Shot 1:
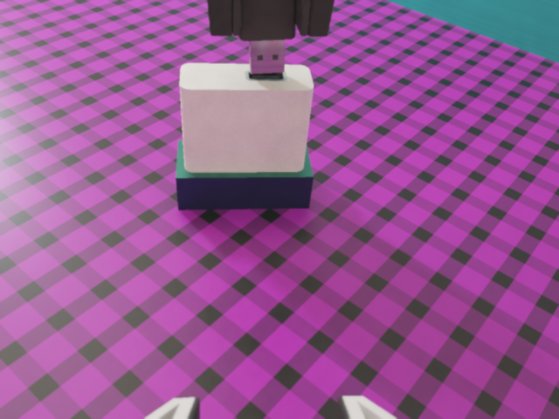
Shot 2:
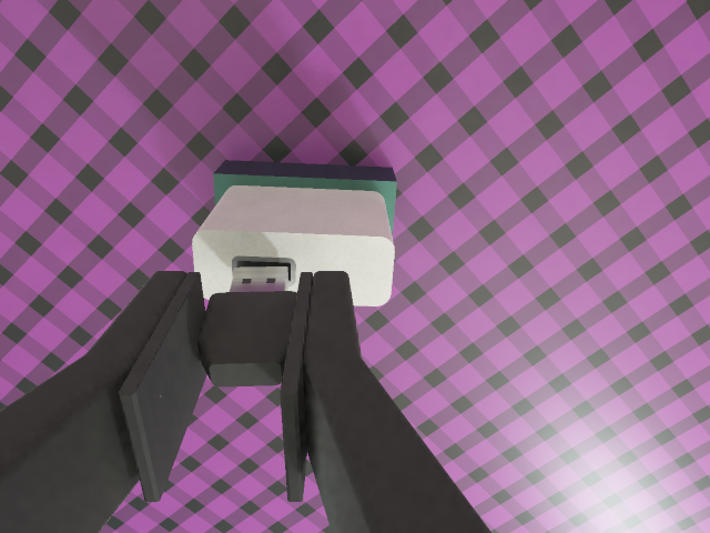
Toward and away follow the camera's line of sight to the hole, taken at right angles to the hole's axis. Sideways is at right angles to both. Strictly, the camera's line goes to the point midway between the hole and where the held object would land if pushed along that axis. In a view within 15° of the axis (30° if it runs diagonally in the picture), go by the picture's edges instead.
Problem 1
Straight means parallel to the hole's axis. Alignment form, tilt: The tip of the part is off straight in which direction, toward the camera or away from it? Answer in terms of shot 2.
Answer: The tip is off straight by 8° toward the camera.
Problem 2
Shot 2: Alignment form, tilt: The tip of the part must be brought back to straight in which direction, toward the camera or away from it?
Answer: The tip must be brought back 8° away from the camera.
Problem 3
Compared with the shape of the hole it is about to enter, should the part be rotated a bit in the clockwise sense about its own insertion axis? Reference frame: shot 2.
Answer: Yes
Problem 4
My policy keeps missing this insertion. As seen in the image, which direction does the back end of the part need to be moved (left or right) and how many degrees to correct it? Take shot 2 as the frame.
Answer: Left, 5 degrees
